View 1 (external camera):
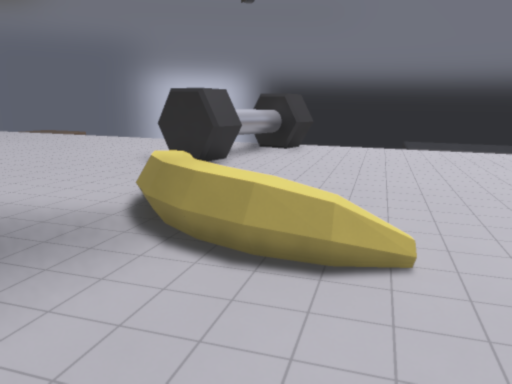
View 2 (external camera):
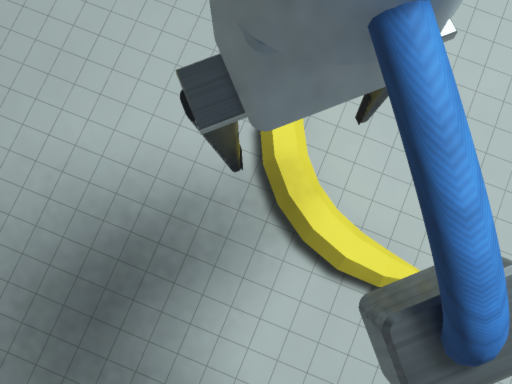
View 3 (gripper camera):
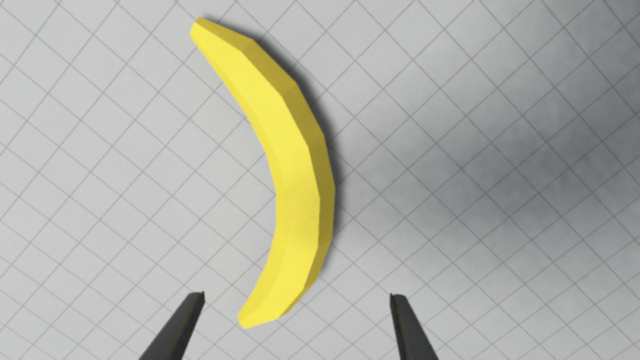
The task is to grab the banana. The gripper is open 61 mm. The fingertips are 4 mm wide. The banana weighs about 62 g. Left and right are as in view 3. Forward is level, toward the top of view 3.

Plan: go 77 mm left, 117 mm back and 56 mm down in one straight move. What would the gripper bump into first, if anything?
Nothing
